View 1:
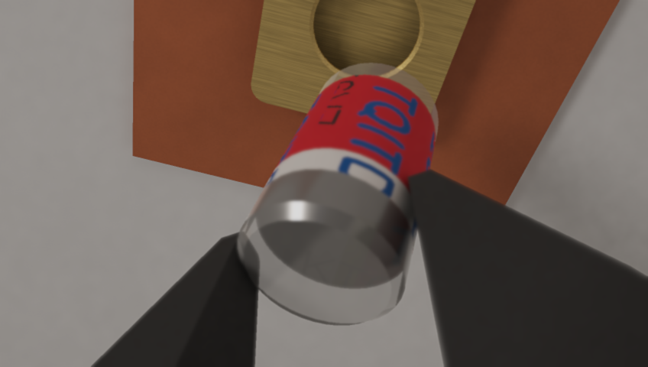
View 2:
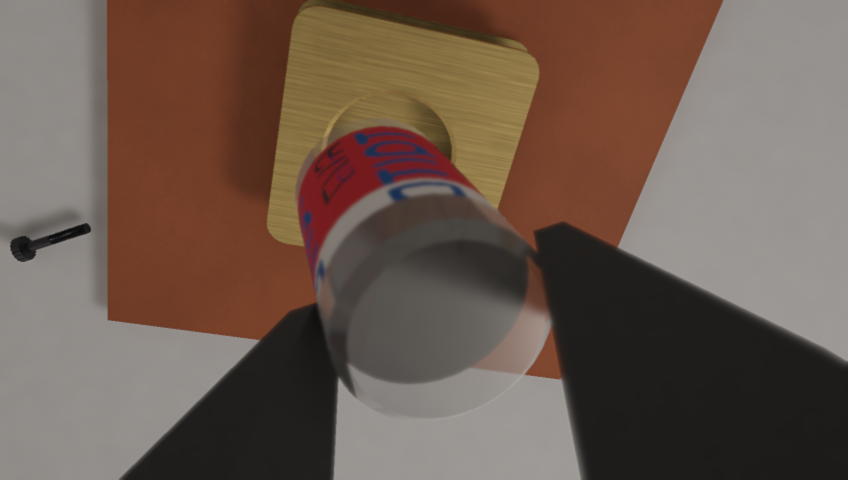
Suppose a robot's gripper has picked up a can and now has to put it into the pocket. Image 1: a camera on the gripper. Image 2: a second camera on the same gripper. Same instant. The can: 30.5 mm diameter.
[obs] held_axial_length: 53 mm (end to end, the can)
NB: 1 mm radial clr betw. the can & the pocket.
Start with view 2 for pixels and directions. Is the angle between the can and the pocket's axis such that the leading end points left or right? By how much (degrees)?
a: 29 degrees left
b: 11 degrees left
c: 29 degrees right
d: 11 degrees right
b
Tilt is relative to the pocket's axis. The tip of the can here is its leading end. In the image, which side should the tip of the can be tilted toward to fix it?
Right
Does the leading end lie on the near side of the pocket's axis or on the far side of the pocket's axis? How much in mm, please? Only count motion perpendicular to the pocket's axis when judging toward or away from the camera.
near side, 9.3 mm
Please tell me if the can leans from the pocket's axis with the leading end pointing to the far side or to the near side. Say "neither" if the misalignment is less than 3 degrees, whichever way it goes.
far side
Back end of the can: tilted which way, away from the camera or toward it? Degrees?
Toward the camera, 5°
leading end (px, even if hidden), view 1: [377, 115]
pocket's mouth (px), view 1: [366, 28]
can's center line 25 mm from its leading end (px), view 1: [353, 176]
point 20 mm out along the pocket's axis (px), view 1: [363, 51]
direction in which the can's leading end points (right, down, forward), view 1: [0.28, -0.62, 0.74]
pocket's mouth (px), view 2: [389, 156]
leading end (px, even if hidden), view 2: [372, 191]
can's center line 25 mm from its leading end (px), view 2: [400, 243]
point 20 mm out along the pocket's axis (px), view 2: [391, 190]
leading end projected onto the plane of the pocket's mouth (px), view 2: [371, 122]
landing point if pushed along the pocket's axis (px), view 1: [378, 58]
